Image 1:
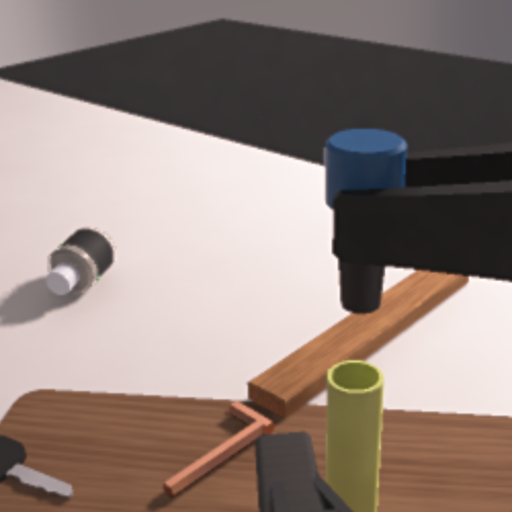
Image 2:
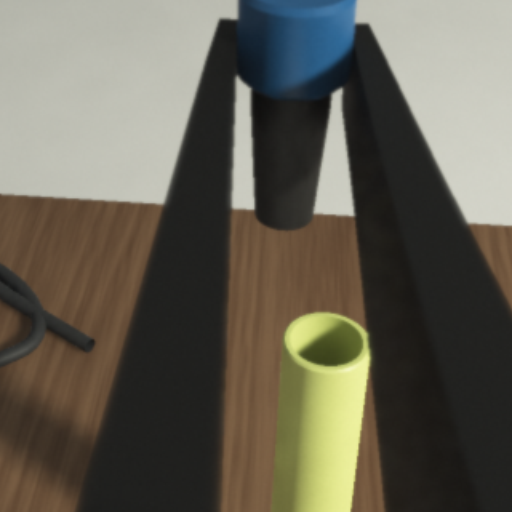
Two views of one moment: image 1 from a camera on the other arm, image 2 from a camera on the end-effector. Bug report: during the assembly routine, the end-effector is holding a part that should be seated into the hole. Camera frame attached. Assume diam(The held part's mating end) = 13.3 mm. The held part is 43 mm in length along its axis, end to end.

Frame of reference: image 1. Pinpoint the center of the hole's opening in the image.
(355, 376)
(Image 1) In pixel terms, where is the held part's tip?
(360, 303)
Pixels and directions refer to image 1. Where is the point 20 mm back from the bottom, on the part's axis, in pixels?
(362, 233)
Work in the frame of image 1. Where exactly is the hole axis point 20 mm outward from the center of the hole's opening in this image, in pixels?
(357, 317)
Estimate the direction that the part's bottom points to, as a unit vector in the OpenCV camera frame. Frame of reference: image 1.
[0.01, 0.84, 0.54]
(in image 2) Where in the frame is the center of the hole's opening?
(326, 340)
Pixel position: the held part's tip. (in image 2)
(283, 213)
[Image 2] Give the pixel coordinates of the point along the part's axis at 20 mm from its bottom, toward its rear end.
(289, 115)
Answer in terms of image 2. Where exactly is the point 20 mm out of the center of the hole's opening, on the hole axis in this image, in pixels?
(334, 257)
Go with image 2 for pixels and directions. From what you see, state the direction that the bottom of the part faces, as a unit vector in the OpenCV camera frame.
[-0.02, 0.86, 0.51]
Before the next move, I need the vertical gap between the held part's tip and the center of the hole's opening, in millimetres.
30.0 mm
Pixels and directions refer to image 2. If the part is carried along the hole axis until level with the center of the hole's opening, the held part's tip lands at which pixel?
(275, 341)
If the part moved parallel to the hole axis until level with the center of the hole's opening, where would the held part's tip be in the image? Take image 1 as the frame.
(357, 396)
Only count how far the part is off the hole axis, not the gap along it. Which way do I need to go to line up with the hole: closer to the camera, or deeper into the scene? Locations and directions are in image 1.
Deeper into the scene.
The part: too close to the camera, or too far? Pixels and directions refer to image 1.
Too close
